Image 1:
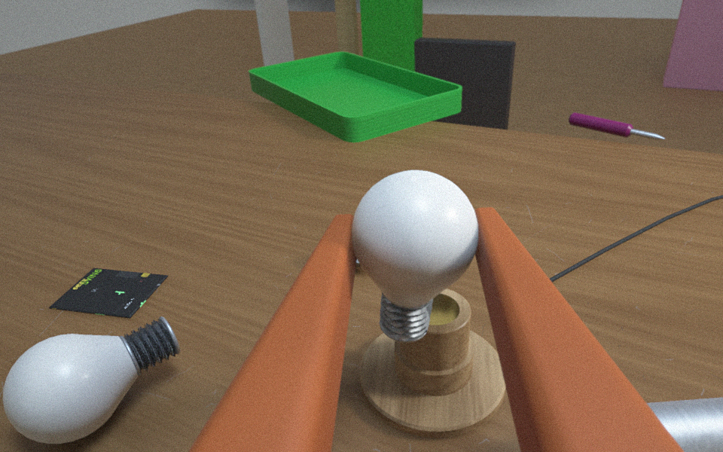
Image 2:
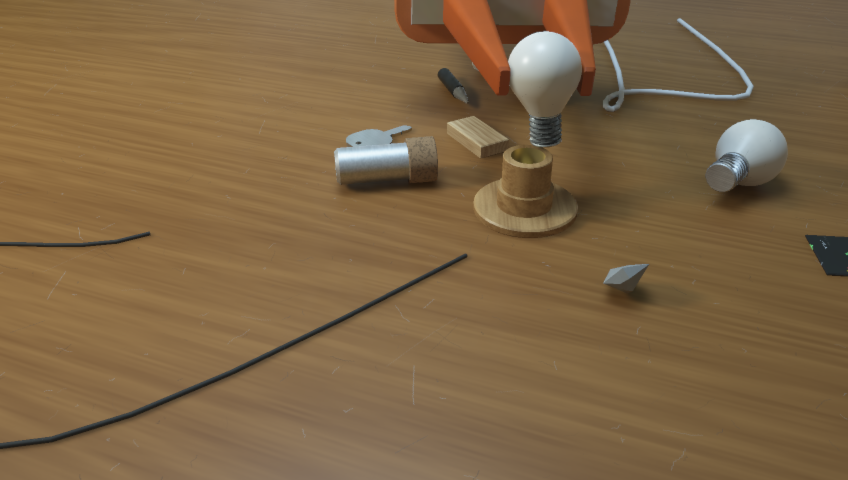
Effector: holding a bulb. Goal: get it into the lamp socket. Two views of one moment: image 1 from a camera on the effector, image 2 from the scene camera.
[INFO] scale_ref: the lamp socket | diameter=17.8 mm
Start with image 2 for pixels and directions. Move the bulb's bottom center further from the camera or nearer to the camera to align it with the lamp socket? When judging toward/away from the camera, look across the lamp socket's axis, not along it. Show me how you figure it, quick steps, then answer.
Image 2: bottom at (545, 141), lamp socket at (528, 155)
Image 1: bottom at (403, 324), lamp socket at (434, 308)
Let g be the gap along the axis, d the offset away from image 2's camera, and s the offset to the right in image 2
s ≈ 8.5 mm
In image 2 it looks 7.9 mm out along the axis: 0.89 g + 0.46 d - 0.01 s = 7.9
In image 1 it looks -6.0 mm out along the axis: 0.76 g - 0.64 d + 0.09 s = -6.0
Solving: g = 2.2 mm, d = 13.2 mm
Answer: Nearer

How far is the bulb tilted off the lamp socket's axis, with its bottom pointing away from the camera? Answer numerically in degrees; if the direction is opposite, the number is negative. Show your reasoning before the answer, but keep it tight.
If it were straight, the bulb would be seen about 64° from end-on
It's seen about 67° from end-on
Its top leans 67 - 64 = 3° further from the camera, so its bottom points nearer to the camera
Answer: -3
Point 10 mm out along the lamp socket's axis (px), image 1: (435, 286)
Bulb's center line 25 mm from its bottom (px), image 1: (410, 268)
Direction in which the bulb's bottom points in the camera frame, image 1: [-0.03, 0.81, 0.58]
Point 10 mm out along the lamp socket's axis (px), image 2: (529, 138)
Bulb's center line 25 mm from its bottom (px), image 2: (544, 96)
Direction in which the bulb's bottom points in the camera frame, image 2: [0.11, 0.86, 0.50]
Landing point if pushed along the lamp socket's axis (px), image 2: (545, 145)
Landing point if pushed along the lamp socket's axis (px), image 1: (403, 329)
